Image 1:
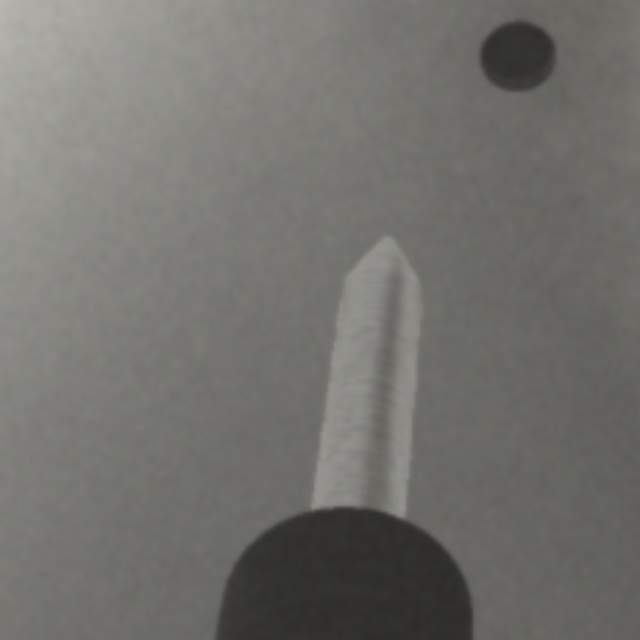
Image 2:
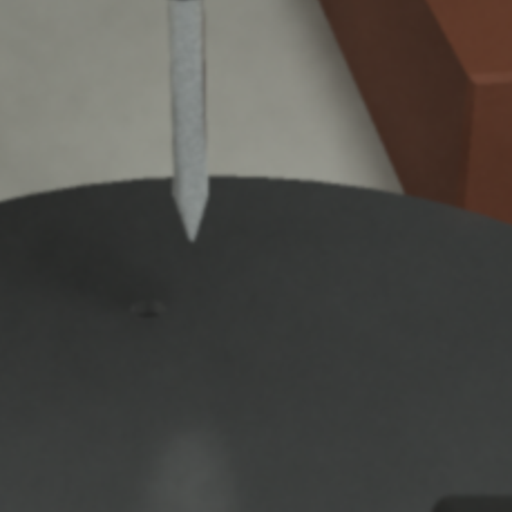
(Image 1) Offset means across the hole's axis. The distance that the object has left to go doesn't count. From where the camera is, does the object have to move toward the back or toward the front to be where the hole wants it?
front

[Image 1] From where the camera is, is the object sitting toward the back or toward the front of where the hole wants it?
back

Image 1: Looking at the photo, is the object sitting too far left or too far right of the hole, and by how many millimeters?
Too far left, 9 mm

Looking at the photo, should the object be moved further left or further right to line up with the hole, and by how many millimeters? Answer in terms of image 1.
Further right, 9 mm

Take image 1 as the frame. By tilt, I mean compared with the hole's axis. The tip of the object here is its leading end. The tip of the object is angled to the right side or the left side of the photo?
It is angled to the right side.

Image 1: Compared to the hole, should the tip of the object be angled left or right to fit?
Left.

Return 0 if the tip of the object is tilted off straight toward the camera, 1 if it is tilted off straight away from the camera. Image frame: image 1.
1

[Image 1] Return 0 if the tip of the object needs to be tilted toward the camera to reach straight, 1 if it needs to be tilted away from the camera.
0

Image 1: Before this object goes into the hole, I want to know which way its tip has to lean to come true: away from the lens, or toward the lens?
Toward the lens
